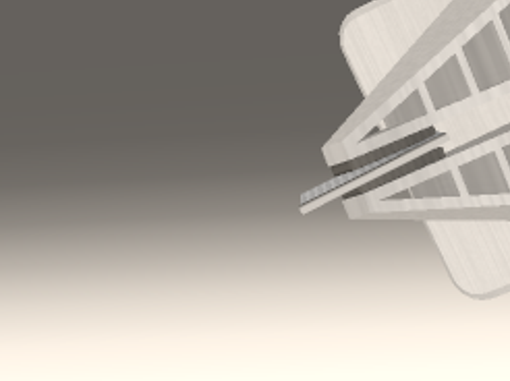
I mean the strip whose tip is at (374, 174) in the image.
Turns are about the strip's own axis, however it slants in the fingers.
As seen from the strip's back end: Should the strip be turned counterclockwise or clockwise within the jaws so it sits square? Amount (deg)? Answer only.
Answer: counterclockwise, 6°
